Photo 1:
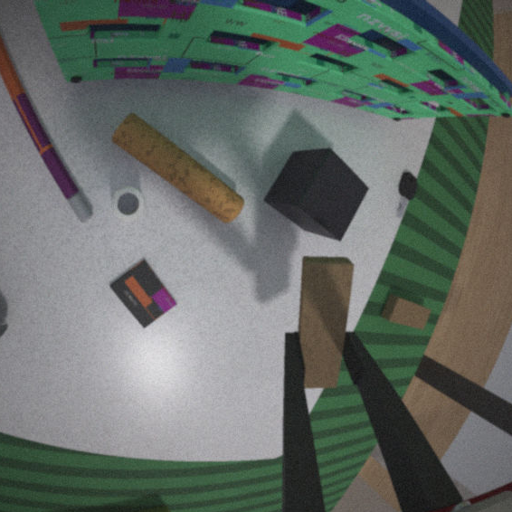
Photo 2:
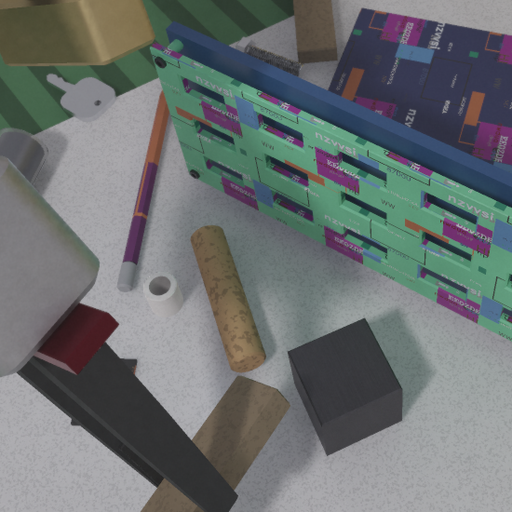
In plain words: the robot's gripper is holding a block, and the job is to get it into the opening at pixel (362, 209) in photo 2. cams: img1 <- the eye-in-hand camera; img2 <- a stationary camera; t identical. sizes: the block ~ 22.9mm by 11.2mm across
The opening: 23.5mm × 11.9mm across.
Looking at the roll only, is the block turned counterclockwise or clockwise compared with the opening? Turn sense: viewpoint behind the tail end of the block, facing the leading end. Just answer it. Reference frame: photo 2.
Counterclockwise

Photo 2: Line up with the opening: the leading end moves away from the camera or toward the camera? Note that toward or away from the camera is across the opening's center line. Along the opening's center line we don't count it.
Toward

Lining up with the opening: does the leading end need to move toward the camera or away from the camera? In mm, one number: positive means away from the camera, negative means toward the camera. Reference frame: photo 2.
-4.7
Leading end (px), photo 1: x=327, y=259
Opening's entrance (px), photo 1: x=331, y=65
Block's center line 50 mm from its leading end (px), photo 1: x=319, y=349
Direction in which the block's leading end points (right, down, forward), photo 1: [0.02, -0.95, -0.31]
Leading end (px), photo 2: x=264, y=389
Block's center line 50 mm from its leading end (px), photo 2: x=187, y=500
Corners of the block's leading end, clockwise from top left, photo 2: x=240, y=375, x=277, y=388, x=289, y=402, x=253, y=389
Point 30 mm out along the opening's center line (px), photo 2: x=325, y=261
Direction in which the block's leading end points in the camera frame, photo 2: [0.52, -0.71, 0.47]
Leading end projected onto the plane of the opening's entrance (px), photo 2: x=378, y=227
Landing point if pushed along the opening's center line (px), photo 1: x=333, y=73
